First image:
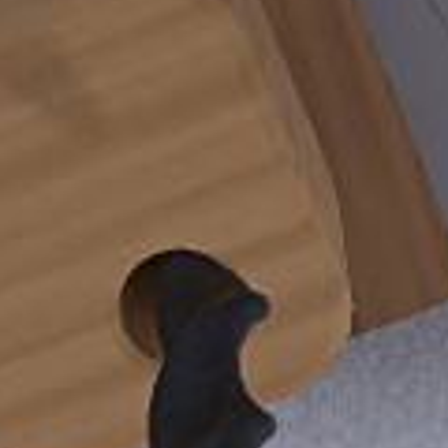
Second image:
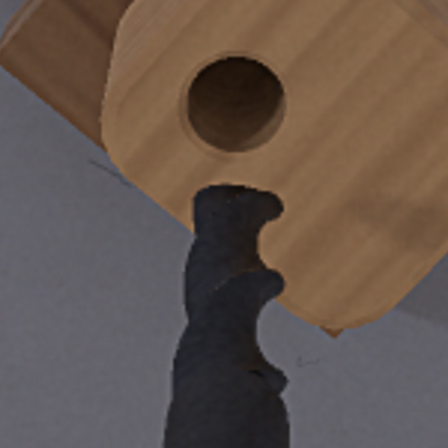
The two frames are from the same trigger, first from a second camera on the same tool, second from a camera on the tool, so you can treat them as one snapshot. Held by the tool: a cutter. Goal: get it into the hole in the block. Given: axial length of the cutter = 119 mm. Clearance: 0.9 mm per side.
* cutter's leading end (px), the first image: (212, 287)
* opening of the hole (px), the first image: (179, 311)
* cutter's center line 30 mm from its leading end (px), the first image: (212, 412)
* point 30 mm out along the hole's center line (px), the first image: (173, 417)
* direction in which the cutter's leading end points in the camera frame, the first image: [-0.01, -0.34, 0.94]
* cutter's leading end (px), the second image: (238, 204)
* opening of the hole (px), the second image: (236, 107)
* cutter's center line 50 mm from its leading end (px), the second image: (230, 357)
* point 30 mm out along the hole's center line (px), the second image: (238, 183)
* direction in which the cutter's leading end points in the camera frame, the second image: [0.03, -0.26, 0.96]
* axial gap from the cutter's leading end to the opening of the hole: 14.2 mm
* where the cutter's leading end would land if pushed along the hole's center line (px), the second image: (237, 167)
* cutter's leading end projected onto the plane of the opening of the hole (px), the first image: (213, 243)
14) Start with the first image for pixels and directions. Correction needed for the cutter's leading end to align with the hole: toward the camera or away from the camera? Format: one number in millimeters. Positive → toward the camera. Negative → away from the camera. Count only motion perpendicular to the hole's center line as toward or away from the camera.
-7.4
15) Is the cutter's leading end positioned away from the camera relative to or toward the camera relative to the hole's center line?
toward
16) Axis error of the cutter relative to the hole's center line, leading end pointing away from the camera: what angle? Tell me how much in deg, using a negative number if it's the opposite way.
-2
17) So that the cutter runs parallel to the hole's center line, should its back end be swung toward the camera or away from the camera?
toward
